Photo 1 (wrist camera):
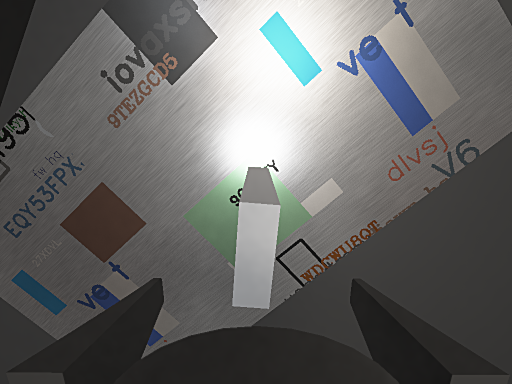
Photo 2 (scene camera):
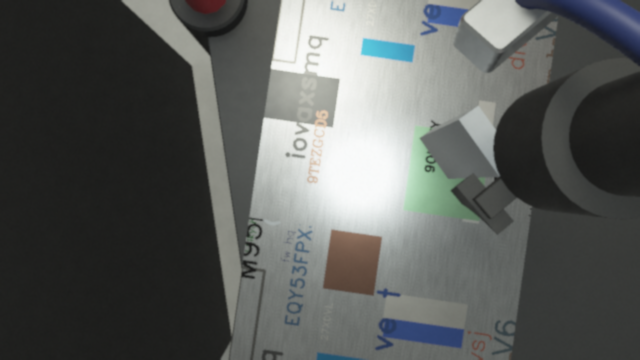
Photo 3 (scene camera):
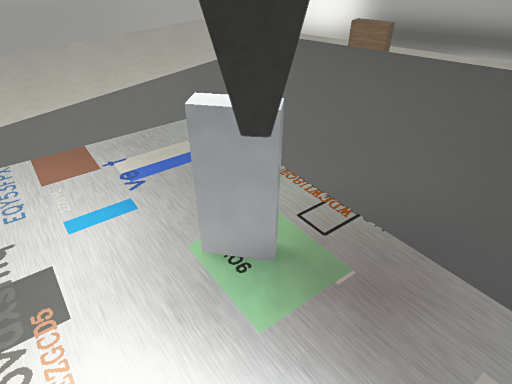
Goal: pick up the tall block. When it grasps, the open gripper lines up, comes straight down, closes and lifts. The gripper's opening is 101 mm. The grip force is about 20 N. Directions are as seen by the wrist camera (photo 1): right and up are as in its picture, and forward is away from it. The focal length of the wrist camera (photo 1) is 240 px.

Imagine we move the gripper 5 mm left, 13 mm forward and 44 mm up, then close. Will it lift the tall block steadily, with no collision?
Yes

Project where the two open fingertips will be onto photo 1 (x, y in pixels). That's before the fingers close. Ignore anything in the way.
(163, 206) and (334, 206)

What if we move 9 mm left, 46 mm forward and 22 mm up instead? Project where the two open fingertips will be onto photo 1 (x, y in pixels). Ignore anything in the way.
(174, 233) and (313, 234)

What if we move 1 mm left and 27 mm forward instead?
(176, 272) and (332, 273)

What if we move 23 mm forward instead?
(177, 274) and (336, 275)

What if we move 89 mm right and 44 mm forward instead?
(310, 264) and (450, 265)
